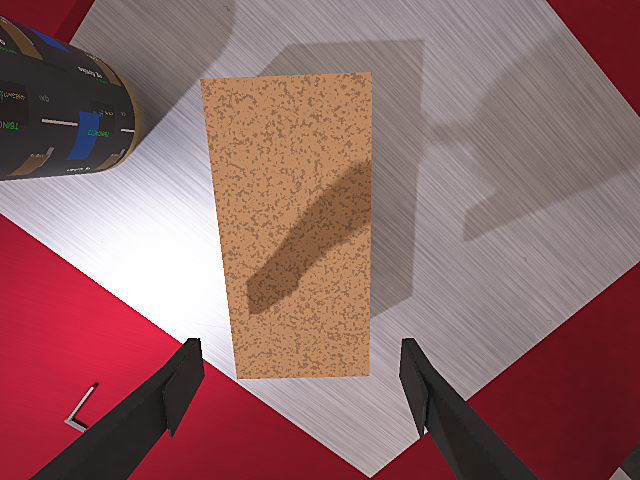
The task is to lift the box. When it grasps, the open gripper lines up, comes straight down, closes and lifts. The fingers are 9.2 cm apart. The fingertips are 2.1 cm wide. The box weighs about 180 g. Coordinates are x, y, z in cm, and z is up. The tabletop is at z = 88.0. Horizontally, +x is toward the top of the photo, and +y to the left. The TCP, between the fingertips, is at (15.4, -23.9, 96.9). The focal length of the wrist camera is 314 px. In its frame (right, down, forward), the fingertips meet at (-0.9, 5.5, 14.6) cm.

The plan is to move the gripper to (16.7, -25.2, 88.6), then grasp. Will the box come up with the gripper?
No.
